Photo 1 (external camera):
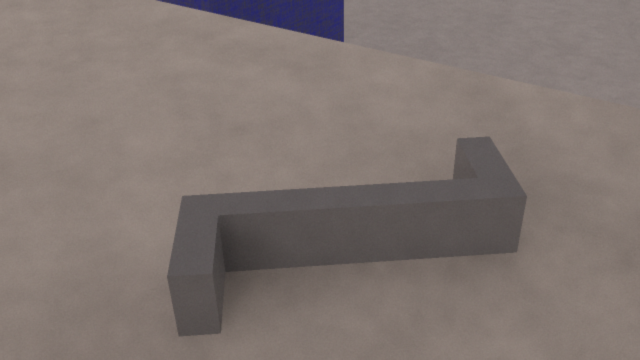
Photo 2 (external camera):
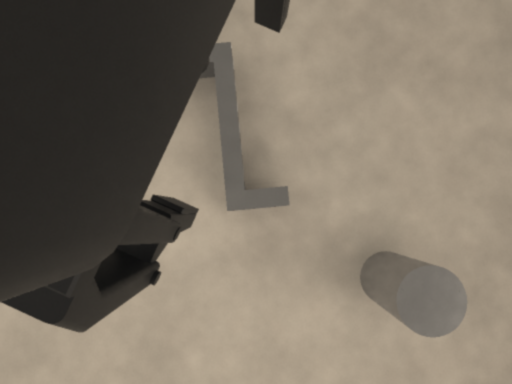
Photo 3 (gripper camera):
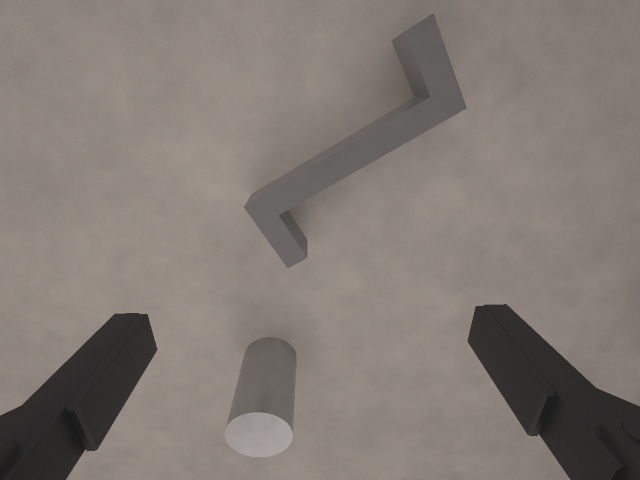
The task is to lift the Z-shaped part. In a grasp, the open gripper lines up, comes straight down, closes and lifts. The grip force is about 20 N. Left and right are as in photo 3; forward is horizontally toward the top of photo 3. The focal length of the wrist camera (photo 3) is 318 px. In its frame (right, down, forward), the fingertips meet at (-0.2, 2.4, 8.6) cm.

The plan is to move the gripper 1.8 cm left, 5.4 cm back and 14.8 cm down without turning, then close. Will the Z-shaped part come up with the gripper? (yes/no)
no

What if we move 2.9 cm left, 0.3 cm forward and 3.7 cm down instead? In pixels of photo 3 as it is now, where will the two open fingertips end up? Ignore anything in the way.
(118, 258) and (350, 253)

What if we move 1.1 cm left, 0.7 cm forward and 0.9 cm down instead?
(124, 292) and (425, 286)

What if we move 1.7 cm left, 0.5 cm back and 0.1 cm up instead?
(94, 349) and (408, 341)

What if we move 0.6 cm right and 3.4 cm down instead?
(212, 269) and (445, 264)
